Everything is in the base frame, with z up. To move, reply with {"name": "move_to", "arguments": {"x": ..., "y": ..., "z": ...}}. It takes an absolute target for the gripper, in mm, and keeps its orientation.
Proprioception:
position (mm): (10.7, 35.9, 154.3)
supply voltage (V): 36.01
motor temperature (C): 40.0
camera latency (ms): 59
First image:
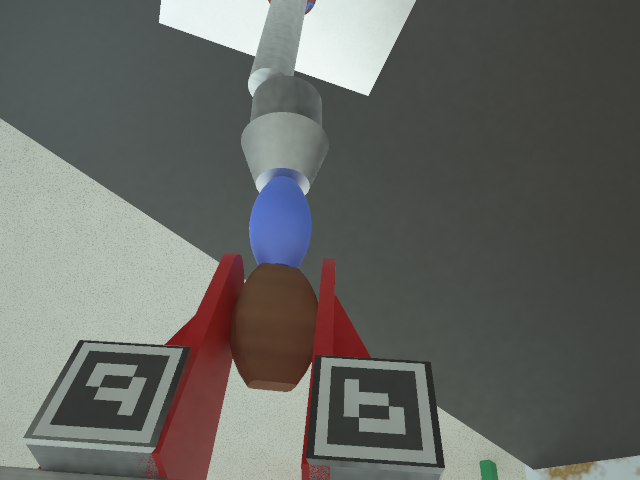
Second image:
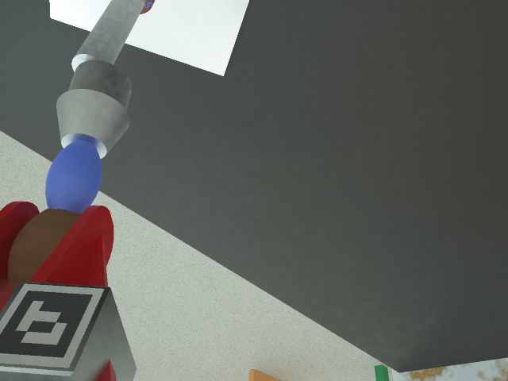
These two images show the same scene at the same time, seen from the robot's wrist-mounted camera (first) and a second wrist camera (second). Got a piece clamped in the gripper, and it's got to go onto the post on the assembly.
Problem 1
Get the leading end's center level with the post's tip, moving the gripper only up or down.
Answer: {"name": "move_to", "arguments": {"x": 10.7, "y": 35.9, "z": 151.5}}
